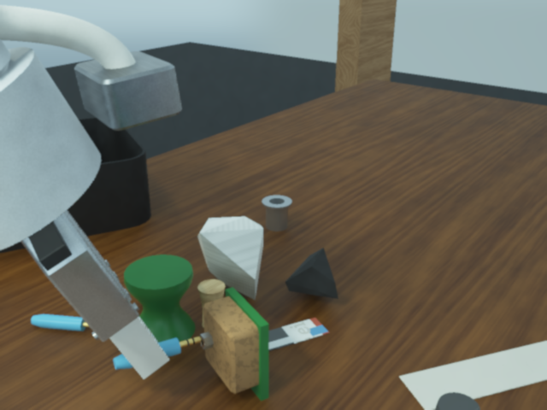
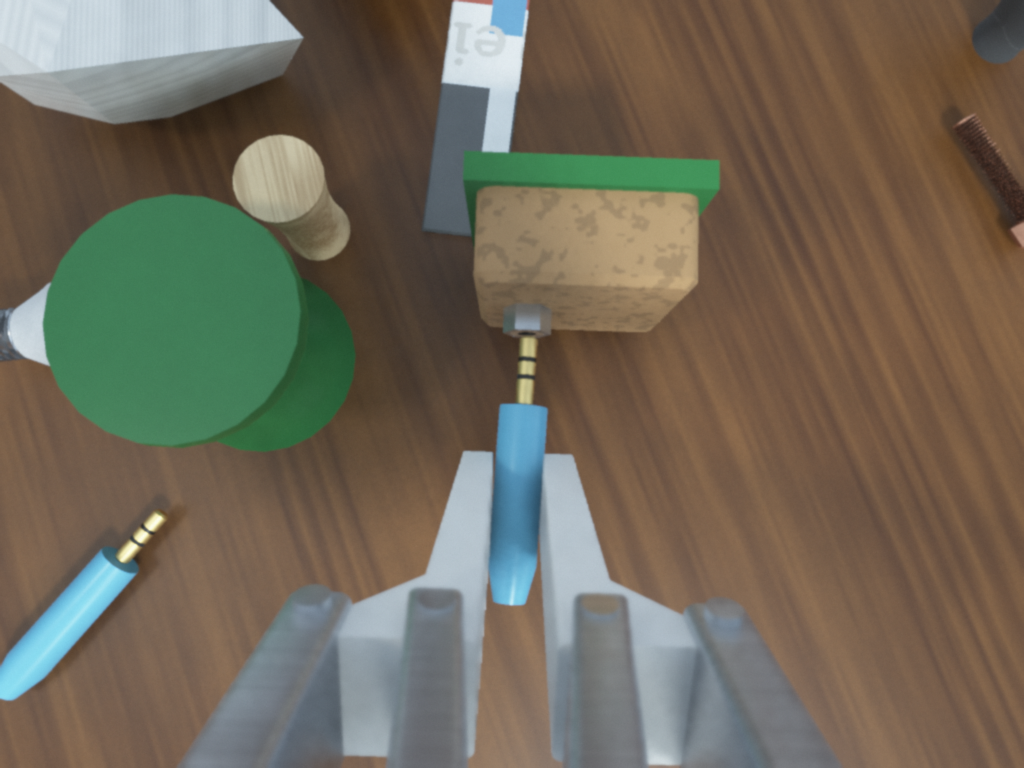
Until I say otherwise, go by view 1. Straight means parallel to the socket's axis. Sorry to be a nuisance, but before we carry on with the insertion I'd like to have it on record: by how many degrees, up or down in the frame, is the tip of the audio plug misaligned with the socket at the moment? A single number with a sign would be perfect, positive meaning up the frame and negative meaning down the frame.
-2°

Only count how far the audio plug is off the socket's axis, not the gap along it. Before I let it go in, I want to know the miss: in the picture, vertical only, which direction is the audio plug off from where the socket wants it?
Up

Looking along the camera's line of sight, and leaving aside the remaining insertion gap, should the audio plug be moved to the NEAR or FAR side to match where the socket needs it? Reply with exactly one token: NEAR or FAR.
FAR

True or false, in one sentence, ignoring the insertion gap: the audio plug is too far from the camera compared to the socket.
False, it is not too far from the camera.
